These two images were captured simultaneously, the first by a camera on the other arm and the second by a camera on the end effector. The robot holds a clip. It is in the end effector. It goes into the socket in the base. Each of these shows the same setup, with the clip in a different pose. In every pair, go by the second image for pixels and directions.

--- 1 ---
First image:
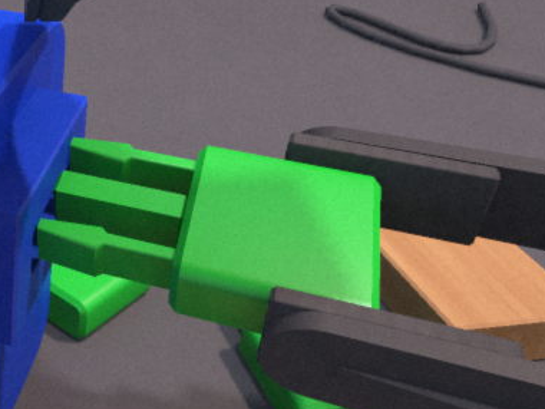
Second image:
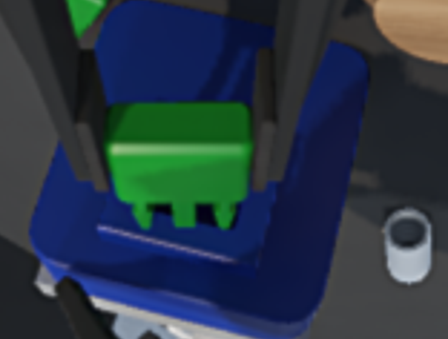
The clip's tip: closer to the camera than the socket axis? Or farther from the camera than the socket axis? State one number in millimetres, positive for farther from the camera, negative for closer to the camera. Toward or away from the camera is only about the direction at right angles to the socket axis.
-2.4

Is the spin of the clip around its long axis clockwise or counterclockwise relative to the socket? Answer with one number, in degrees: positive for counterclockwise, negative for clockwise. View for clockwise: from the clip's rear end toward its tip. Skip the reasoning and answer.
14.8

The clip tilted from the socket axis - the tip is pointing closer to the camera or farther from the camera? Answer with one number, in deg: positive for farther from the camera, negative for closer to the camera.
0.0

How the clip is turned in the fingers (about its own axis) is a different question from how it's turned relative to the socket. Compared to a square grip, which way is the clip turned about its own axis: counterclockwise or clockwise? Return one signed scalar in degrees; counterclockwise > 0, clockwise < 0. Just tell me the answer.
0.0

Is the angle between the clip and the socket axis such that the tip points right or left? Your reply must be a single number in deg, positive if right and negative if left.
0.0

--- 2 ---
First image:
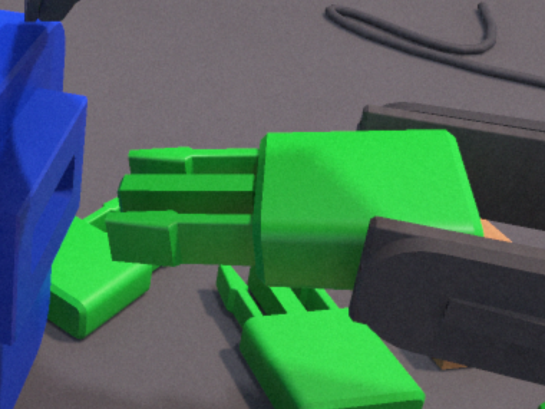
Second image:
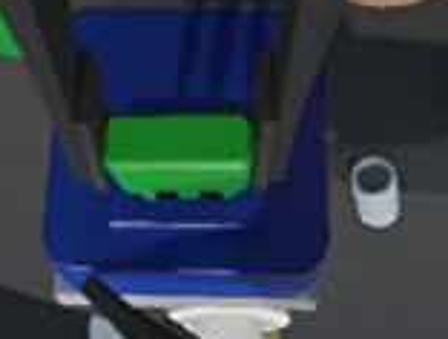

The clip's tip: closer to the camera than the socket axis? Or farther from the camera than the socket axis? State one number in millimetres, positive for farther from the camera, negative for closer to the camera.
-4.1

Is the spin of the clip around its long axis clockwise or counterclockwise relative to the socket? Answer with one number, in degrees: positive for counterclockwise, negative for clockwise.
1.3

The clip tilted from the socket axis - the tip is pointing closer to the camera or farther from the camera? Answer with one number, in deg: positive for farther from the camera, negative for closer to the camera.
12.5

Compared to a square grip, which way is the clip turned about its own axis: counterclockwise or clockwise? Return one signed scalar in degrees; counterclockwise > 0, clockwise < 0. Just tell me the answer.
0.2

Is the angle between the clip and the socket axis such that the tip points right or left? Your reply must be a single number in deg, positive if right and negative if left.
2.3

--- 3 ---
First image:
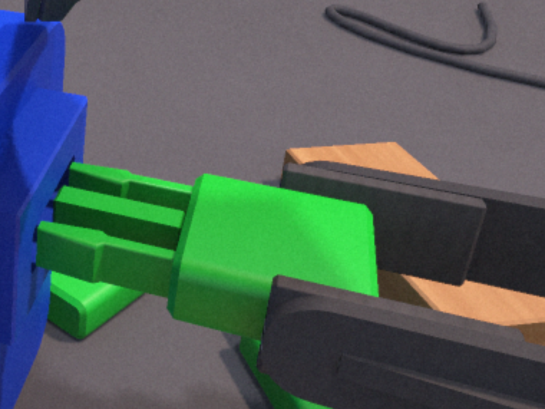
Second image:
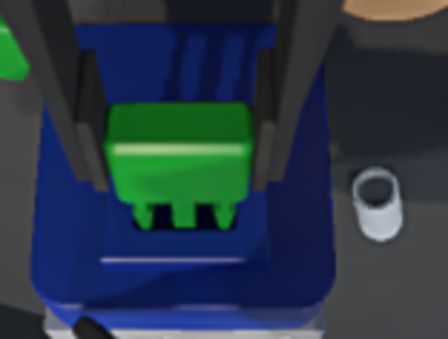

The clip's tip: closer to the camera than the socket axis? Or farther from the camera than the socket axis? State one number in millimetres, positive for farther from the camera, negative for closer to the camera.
0.0

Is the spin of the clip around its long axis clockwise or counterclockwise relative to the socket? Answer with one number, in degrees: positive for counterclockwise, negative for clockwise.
0.0

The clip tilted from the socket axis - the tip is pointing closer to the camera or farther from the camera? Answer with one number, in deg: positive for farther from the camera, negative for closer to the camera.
0.0

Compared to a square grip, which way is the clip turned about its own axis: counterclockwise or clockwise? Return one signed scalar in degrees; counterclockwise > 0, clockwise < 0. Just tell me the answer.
0.0

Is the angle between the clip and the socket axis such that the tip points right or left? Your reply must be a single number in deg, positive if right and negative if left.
0.0

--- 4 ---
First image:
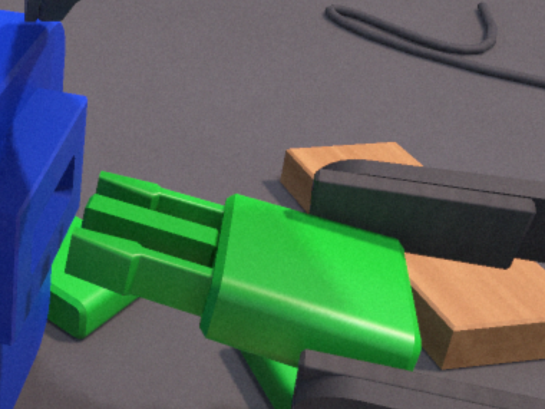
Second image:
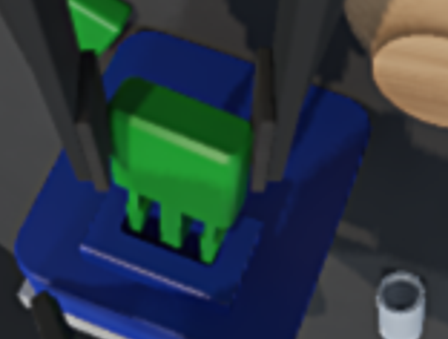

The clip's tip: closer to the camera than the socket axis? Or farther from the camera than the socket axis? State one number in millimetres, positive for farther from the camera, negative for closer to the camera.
-1.6

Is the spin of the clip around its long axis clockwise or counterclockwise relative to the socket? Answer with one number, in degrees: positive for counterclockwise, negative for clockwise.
-3.2

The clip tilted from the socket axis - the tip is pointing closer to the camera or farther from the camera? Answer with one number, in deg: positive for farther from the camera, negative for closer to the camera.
-5.2

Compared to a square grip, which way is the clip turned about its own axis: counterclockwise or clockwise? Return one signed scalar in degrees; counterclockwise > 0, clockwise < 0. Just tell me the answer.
-25.1

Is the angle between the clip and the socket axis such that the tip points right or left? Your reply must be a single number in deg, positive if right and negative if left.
-1.9

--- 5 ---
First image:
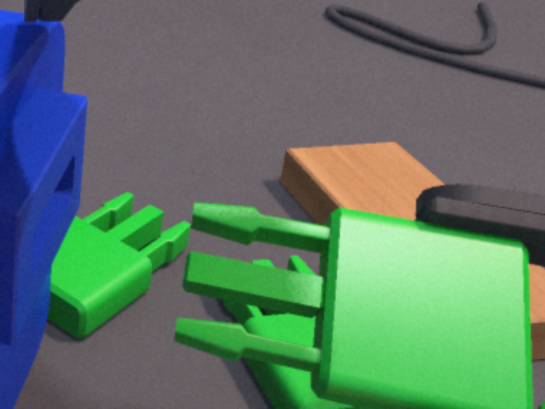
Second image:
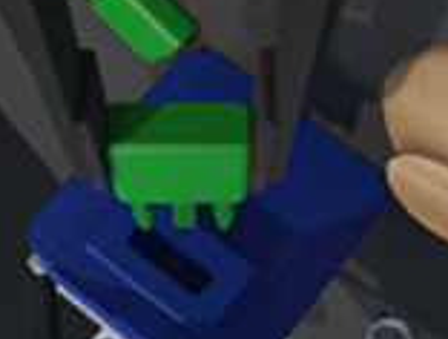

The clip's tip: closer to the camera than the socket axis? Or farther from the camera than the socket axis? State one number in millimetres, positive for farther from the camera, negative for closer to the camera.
4.4

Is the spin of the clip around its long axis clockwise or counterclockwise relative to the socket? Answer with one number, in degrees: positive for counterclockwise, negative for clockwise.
38.0

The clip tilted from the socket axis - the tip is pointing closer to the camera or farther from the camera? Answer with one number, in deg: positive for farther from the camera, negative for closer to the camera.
-2.1

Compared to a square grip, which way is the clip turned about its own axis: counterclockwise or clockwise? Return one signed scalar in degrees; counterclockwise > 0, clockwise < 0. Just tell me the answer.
0.0

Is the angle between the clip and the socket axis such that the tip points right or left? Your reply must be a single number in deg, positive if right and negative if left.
2.4

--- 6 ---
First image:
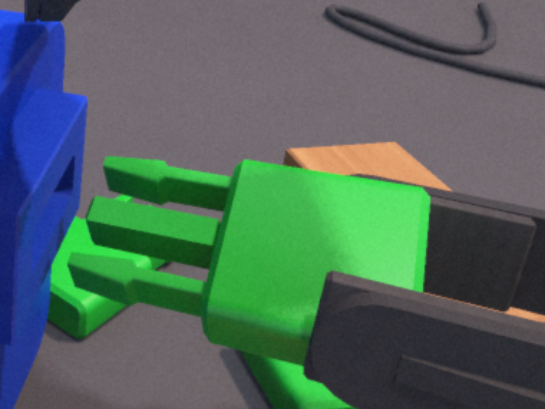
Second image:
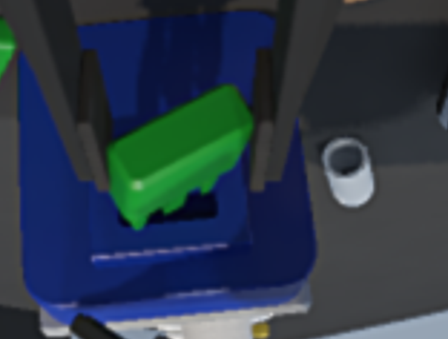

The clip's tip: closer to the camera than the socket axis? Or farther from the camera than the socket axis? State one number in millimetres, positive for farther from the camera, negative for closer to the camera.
0.1

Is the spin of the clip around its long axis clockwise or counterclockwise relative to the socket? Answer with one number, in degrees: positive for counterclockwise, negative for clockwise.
25.0

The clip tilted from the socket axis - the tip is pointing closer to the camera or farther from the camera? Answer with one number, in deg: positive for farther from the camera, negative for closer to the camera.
5.7

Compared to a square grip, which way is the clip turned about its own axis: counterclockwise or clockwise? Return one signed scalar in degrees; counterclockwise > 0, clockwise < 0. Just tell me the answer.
30.7

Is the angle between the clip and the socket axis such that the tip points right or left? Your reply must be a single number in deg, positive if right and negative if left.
-5.7
